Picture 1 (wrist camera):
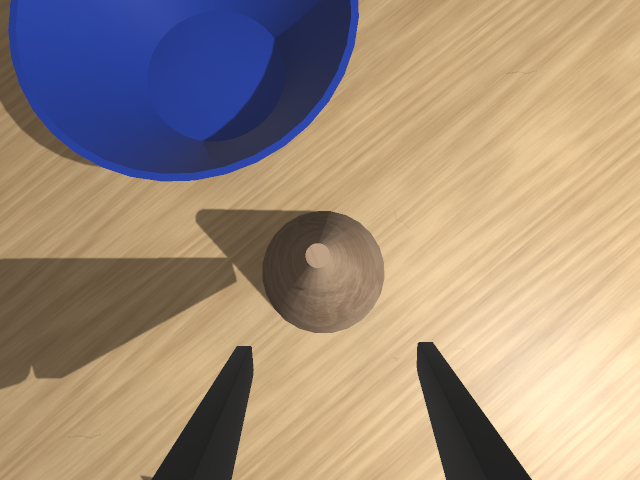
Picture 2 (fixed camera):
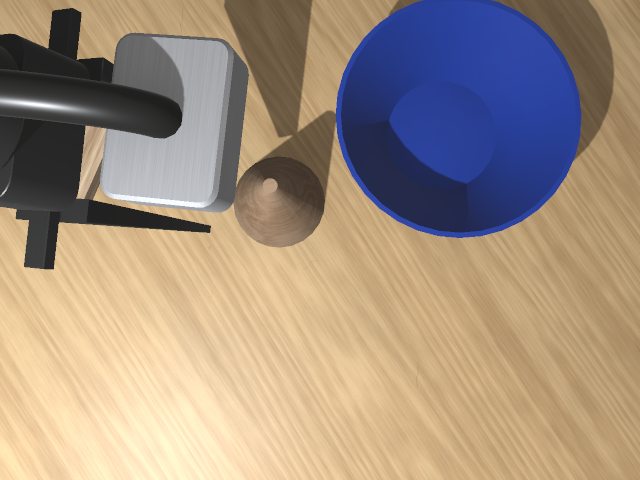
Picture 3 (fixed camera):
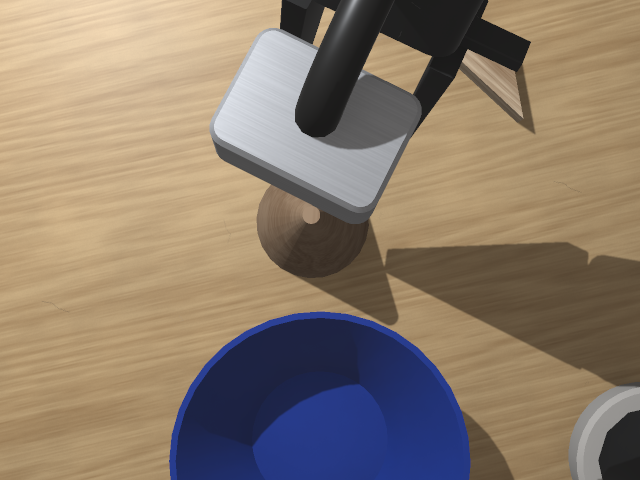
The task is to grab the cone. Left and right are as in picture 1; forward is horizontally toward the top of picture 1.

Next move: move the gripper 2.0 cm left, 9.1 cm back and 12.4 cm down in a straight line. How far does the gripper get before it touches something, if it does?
About 13.5 cm
